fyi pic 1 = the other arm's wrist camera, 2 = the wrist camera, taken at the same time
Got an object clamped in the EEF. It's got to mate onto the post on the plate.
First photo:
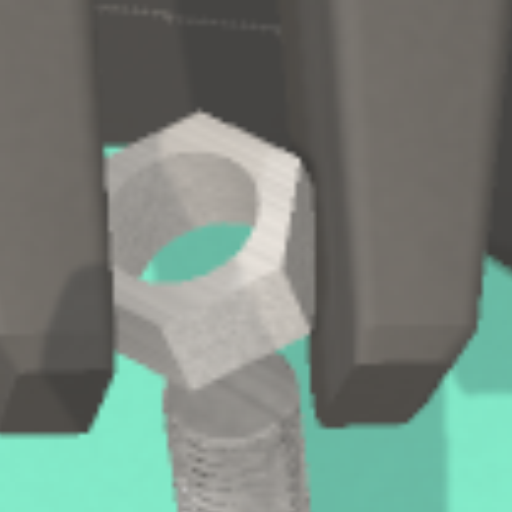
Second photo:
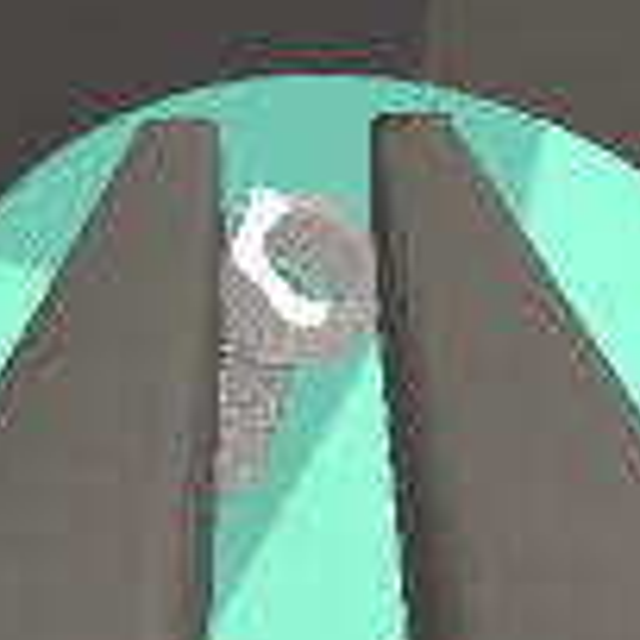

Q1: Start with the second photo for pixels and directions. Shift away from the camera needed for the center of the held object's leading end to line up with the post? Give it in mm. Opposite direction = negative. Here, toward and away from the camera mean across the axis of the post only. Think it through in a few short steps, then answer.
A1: The second photo: leading end at (284, 301), post at (272, 299)
The first photo: leading end at (213, 287), post at (229, 388)
Let g be the gap along the axis, d the offset away from the second photo's camera, and s the offset to the right in the second photo
s ≈ 0.8 mm
In the second photo it looks 0.1 mm out along the axis: 0.58 g + 0.81 d = 0.1
In the first photo it looks 4.4 mm out along the axis: 0.61 g - 0.77 d + 0.18 s = 4.4
Solving: g = 3.7 mm, d = -2.6 mm
Answer: 2.6
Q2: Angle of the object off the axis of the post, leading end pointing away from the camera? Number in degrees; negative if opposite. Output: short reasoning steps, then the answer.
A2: If it were straight, the object would be seen about 36° from end-on
It's seen about 41° from end-on
Its rear end leans 41 - 36 = 5° away from the camera, so its leading end points toward the camera
Answer: -5
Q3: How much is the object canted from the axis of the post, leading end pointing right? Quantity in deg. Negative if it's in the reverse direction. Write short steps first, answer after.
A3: Leading end at (284, 301)
10 mm back along its center line: (344, 210)
If it were straight, that would be at (312, 207)
The difference has a component of 31.2 px right
At about 16.87 px/mm, that's 31.2 / 16.87 = 1.8 mm
Its rear end leans asin(1.8 / 10) = 10° that way, so its leading end points left
Answer: -10
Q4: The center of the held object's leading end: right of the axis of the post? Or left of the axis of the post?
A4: Right
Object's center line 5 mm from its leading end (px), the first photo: (181, 218)
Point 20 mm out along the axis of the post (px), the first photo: (192, 77)
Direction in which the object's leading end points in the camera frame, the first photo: [0.18, 0.59, 0.78]
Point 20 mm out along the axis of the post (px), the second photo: (329, 104)
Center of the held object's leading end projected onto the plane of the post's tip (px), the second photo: (274, 333)
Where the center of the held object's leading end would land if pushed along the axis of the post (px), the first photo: (219, 340)
